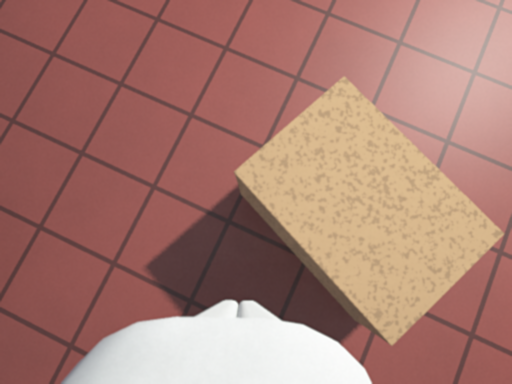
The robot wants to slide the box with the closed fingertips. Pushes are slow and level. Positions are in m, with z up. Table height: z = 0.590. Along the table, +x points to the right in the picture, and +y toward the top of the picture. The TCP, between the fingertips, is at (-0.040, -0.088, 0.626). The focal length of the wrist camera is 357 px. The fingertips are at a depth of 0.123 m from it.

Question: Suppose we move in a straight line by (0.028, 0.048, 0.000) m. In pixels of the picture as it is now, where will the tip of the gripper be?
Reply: (315, 179)

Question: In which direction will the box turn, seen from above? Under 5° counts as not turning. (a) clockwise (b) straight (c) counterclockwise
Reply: a
